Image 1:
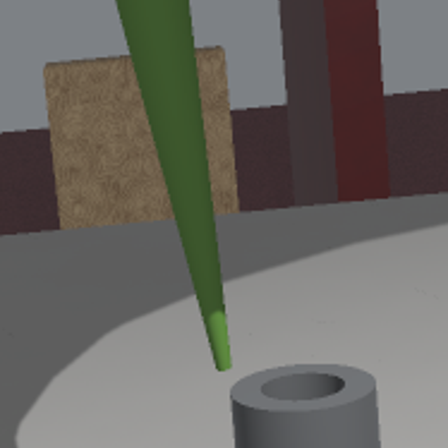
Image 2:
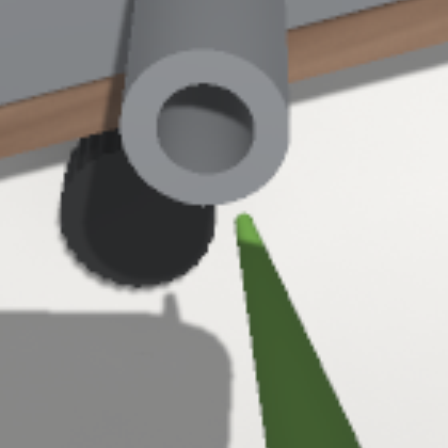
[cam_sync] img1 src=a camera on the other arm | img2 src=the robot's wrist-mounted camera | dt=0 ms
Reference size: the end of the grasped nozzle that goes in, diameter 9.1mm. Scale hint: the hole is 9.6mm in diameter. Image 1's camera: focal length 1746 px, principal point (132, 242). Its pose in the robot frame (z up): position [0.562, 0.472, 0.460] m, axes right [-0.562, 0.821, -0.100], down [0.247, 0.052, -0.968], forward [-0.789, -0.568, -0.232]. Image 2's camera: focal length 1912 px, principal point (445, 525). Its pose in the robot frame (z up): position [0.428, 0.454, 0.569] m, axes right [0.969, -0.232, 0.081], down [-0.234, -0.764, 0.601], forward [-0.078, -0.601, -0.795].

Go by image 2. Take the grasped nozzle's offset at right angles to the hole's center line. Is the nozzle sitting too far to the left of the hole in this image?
No

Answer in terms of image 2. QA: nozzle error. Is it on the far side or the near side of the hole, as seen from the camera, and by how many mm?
Far side, 9 mm

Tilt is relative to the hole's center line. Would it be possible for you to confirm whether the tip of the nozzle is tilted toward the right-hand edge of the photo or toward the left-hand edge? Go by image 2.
It is tilted toward the left-hand edge.

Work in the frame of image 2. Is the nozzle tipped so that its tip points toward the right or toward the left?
Its tip points toward the left.

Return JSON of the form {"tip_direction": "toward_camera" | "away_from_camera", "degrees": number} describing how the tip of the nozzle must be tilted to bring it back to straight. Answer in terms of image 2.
{"tip_direction": "toward_camera", "degrees": 2}

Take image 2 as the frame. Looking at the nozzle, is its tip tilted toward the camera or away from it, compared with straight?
away
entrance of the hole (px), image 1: (302, 386)
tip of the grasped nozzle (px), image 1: (224, 367)
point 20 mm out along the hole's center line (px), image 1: (288, 214)
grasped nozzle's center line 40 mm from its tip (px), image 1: (159, 34)
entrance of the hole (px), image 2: (205, 129)
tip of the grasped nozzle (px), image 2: (243, 221)
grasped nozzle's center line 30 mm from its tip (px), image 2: (290, 376)
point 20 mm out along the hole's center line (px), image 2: (201, 227)
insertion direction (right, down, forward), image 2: [-0.08, -0.60, 0.80]
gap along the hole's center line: 2 mm
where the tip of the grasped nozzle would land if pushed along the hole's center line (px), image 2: (243, 214)
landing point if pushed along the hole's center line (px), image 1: (225, 380)
